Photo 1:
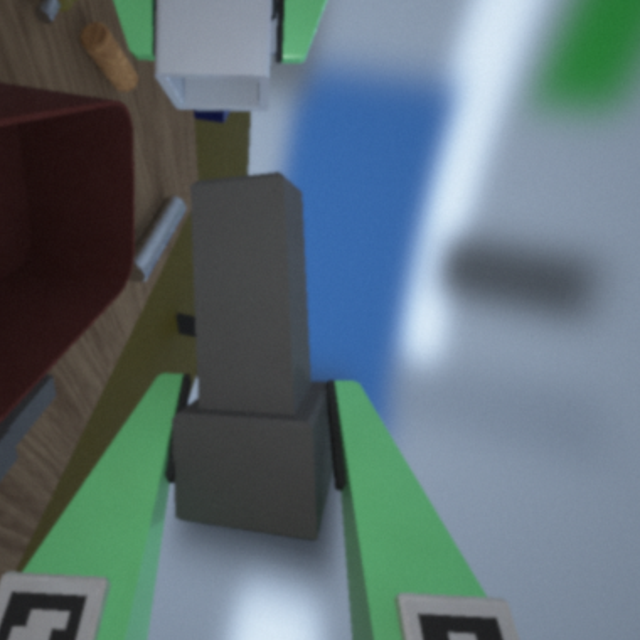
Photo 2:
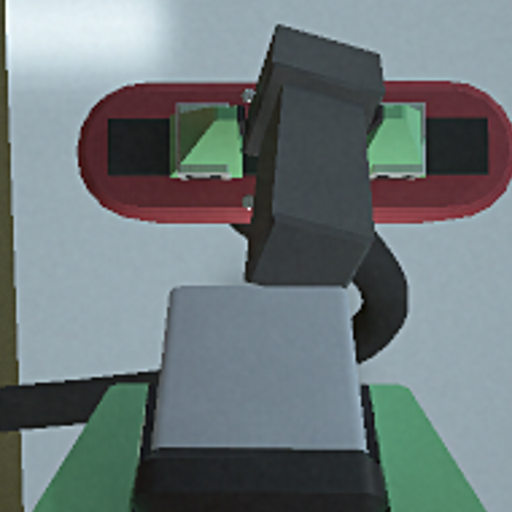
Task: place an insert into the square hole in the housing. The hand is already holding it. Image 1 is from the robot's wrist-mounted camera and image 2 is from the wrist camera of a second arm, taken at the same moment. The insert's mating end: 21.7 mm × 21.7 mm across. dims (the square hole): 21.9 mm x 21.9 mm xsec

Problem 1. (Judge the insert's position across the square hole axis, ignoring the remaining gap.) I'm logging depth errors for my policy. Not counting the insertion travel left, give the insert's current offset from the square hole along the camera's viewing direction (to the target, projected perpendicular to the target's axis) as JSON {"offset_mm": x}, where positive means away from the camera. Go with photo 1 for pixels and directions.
{"offset_mm": -12}
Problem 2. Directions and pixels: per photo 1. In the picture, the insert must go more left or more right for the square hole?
More left
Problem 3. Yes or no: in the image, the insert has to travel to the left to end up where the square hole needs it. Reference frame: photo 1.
Yes
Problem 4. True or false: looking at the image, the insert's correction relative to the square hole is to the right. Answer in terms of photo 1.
False
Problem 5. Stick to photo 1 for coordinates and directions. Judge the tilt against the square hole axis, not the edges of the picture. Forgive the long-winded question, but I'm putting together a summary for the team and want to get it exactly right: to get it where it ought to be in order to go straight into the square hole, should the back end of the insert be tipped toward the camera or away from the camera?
Away
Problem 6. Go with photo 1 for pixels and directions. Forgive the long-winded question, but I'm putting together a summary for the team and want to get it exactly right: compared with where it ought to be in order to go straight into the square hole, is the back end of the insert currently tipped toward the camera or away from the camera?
Toward
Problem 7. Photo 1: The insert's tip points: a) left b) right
a
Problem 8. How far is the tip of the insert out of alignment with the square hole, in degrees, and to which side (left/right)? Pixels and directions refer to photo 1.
4 degrees, left
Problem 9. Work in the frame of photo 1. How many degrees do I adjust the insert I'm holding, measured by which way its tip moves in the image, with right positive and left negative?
4°
